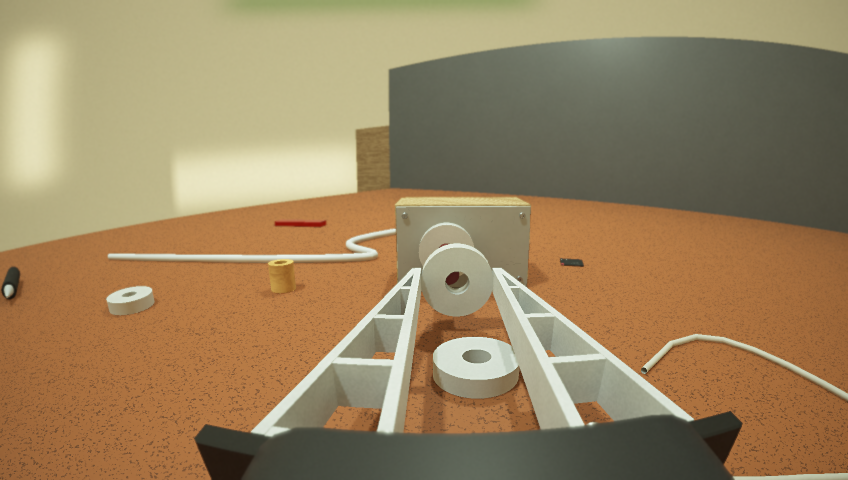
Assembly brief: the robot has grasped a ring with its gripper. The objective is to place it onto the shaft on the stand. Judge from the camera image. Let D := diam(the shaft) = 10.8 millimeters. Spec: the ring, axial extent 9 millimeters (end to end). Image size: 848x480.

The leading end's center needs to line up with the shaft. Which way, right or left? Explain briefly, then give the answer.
Leading end at (456,277), shaft at (448,274)
Gap along the axis ≈ 1.8 mm
Pushed straight on, it lands at (456,276)
Its miss has a component of 7.5 px right
Scale that way ≈ 2.01 px/mm
Offset = 7.5 / 2.01 = 3.7 mm
Answer: Left
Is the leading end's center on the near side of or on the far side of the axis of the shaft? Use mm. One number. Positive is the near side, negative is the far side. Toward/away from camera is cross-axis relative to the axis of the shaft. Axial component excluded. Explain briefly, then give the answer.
Leading end at (456,277), shaft at (448,274)
Gap along the axis ≈ 1.8 mm
Pushed straight on, it lands at (456,276)
Its miss has a component of 2.6 px to the far side
Scale that way ≈ 1.92 px/mm
Offset = 2.6 / 1.92 = 1.4 mm
Answer: -1.4
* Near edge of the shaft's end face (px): (447,264)
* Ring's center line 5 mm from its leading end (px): (456,280)
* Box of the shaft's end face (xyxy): [437, 264, 459, 284]
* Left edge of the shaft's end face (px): (437,275)
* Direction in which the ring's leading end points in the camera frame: [0.04, -0.21, 0.98]
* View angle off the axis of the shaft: 17 degrees
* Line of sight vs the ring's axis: 18 degrees
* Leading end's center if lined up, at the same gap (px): (448,275)
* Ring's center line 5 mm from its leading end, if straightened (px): (456,280)
